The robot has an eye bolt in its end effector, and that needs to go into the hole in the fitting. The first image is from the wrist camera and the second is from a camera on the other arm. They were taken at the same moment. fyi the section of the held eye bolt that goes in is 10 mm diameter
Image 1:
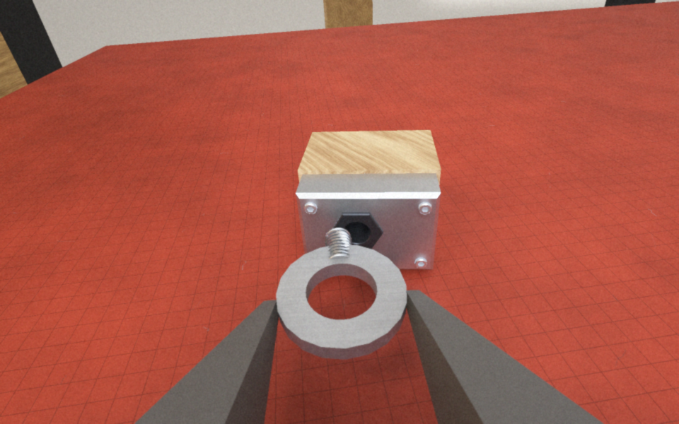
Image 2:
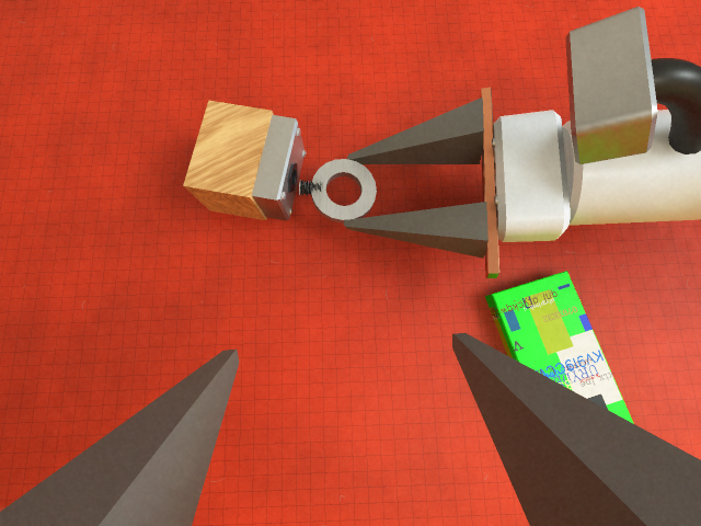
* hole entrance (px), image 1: (356, 233)
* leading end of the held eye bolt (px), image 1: (337, 236)
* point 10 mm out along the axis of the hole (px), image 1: (355, 249)
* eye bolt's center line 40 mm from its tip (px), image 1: (343, 328)
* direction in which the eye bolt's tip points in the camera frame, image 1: [-0.06, -0.63, 0.78]
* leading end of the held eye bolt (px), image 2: (299, 187)
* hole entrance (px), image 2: (293, 177)
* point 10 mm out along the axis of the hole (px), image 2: (309, 180)
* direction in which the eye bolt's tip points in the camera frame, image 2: [-1.00, -0.06, -0.07]
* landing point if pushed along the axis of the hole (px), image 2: (291, 186)
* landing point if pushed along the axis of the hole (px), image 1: (339, 228)

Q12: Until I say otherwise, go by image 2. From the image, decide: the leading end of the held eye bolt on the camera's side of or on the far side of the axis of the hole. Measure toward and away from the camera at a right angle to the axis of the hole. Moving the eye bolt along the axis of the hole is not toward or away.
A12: camera's side

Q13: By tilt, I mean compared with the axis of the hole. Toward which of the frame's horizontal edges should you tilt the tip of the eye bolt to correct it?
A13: Toward the top edge

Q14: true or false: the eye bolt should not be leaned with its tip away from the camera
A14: false

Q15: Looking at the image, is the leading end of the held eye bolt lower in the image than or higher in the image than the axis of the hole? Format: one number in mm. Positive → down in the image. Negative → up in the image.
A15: 5

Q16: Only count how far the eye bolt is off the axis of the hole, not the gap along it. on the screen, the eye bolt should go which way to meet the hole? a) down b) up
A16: b

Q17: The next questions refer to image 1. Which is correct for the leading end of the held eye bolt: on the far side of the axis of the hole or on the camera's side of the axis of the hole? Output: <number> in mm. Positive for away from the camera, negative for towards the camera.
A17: -1

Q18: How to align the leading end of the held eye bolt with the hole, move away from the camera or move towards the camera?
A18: away
